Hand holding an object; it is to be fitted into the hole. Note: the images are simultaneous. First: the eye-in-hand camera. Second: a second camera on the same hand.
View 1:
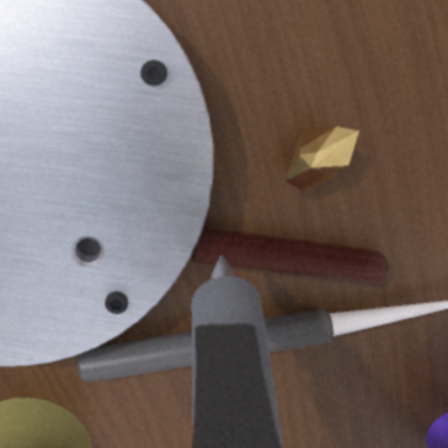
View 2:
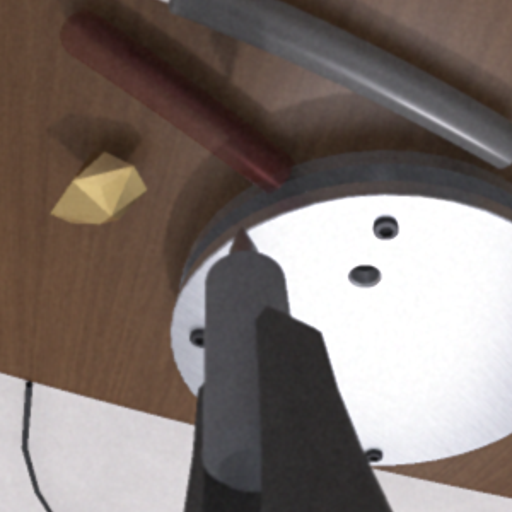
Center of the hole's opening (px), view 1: (87, 251)
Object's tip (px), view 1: (221, 256)
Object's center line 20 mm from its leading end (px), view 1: (227, 313)
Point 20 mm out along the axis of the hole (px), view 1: (76, 288)
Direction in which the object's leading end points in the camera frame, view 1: [0.04, -0.67, 0.74]
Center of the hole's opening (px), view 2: (364, 276)
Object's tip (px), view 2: (241, 227)
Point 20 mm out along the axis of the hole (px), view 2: (366, 351)
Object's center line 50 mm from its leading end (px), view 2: (254, 439)
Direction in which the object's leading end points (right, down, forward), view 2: [0.04, -0.67, 0.74]
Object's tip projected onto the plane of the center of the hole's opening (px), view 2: (245, 207)
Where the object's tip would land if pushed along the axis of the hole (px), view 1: (218, 246)
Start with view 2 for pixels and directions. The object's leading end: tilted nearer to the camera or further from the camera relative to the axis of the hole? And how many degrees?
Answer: Further, 8°
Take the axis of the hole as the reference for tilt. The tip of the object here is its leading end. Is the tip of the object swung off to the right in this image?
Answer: No.
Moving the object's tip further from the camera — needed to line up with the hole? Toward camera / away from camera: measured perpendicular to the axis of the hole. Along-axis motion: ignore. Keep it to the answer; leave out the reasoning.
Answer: Yes
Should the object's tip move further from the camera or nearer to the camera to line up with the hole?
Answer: Further
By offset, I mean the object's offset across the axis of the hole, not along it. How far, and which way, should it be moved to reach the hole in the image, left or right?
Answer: 25.2 mm right
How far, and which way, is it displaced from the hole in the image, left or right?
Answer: 25.2 mm left
